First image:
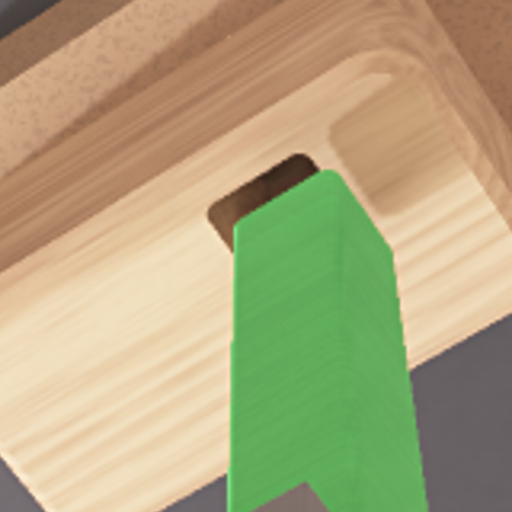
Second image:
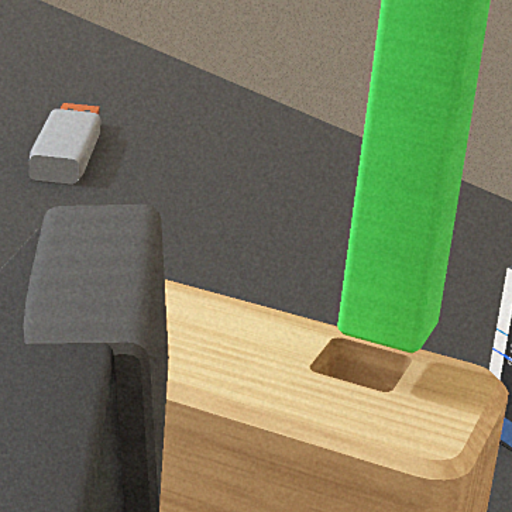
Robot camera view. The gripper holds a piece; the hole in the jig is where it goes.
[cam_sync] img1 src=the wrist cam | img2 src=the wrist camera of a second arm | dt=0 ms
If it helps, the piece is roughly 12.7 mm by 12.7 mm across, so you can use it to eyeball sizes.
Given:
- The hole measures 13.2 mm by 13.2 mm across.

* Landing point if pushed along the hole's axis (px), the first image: [312, 211]
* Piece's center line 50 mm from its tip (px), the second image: [435, 9]
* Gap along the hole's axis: 7.0 mm
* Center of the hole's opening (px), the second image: [361, 363]
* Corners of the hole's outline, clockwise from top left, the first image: [200, 210], [304, 147], [370, 242], [268, 302]
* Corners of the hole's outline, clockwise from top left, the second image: [334, 335], [414, 357], [390, 394], [306, 370]
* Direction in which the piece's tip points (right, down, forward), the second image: [-0.06, 0.93, 0.37]
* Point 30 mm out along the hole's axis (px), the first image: [289, 357]
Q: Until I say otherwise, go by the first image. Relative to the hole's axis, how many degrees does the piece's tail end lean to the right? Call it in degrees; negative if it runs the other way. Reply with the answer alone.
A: 0
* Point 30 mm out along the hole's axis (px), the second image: [386, 183]
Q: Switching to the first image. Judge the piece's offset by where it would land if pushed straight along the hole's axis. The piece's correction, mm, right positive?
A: -2.9 mm
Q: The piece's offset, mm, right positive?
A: 2.9 mm
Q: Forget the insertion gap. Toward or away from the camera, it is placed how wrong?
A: Too much toward the camera
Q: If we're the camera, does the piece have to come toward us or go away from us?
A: away from us
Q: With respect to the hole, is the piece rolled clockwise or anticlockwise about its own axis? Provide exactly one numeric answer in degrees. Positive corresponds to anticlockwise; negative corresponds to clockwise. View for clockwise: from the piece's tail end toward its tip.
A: 0
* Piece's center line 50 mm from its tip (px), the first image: [327, 492]
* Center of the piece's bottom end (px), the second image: [387, 329]
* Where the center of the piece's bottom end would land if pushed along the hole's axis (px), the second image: [381, 369]
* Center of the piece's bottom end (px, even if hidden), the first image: [313, 238]
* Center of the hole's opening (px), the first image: [285, 226]
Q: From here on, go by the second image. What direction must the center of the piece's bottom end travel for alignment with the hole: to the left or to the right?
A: Left
